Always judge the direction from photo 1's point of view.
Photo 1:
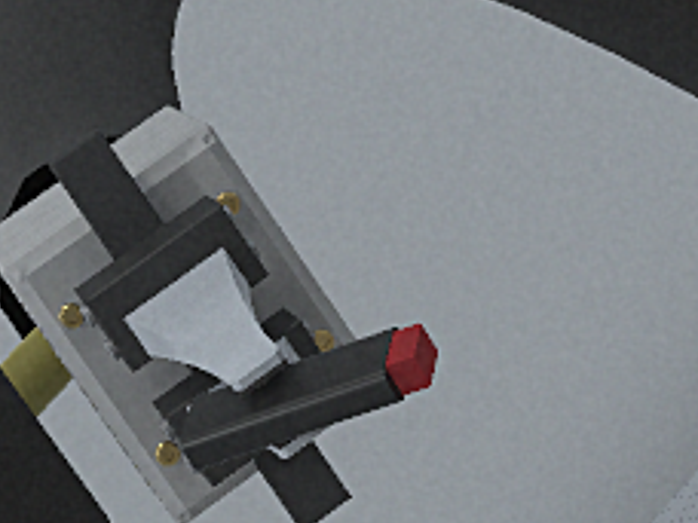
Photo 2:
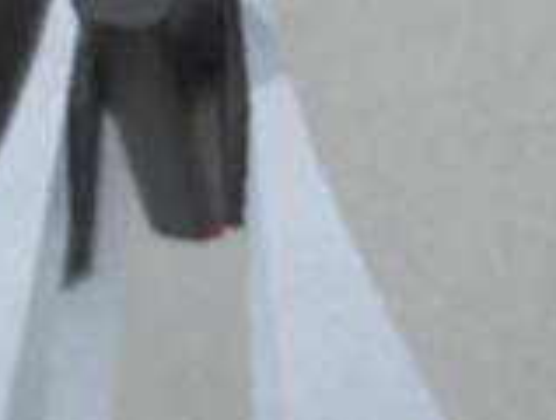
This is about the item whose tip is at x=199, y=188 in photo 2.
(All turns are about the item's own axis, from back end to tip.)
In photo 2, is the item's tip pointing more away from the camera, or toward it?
away

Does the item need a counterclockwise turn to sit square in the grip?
no
